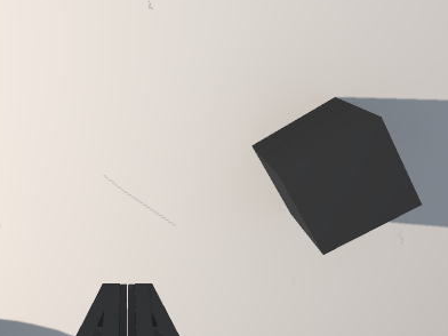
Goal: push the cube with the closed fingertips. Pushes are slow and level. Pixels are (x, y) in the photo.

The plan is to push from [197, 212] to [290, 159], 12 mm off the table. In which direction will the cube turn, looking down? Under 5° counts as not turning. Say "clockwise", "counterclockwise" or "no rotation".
clockwise
